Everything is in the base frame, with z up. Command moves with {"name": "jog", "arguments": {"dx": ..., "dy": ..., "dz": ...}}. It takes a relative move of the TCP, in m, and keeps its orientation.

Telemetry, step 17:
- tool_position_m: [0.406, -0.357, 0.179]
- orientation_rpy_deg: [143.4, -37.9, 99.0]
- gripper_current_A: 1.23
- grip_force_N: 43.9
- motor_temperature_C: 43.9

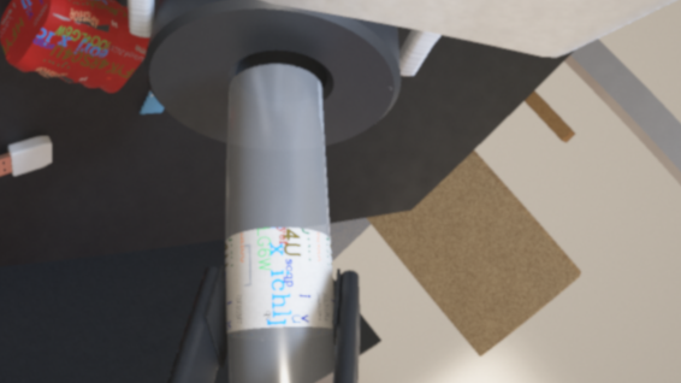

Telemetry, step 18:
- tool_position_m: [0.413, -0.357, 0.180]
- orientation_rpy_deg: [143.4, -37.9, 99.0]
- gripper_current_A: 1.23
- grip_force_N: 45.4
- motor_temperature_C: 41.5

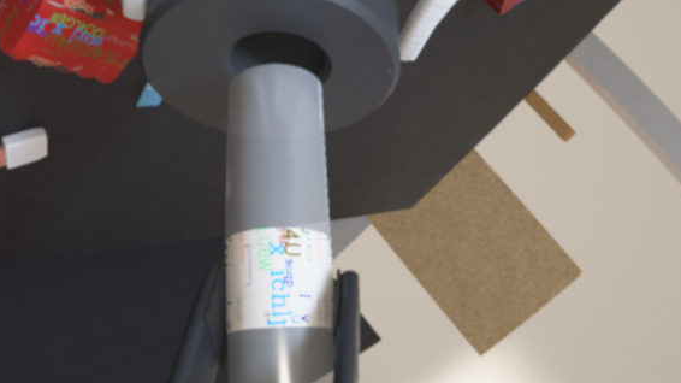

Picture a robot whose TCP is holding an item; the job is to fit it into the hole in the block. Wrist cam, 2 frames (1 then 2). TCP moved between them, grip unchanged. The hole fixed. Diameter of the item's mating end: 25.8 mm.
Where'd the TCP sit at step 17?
[0.406, -0.357, 0.179]
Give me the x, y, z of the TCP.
[0.413, -0.357, 0.180]
